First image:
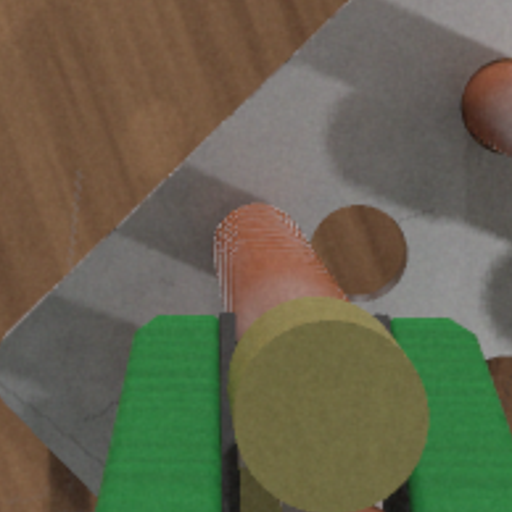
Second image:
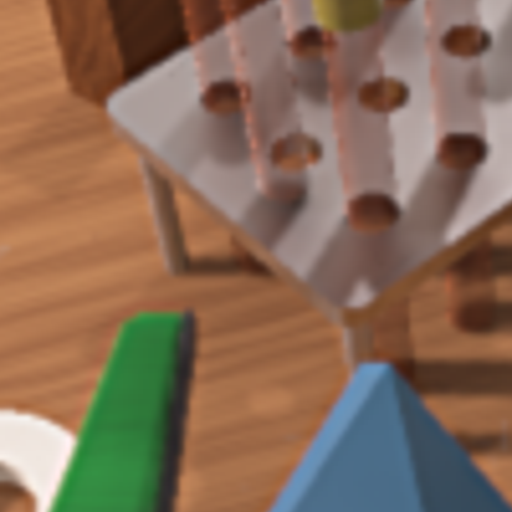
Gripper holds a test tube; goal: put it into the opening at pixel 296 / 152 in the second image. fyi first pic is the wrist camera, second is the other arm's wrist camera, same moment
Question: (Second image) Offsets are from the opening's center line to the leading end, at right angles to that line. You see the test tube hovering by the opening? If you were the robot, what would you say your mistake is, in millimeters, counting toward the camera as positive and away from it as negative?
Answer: +9.2 mm
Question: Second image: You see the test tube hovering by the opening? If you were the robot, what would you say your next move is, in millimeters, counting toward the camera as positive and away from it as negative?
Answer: -9.2 mm
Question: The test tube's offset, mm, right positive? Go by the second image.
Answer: -2.6 mm
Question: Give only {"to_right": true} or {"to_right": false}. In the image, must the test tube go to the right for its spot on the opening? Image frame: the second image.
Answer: {"to_right": true}
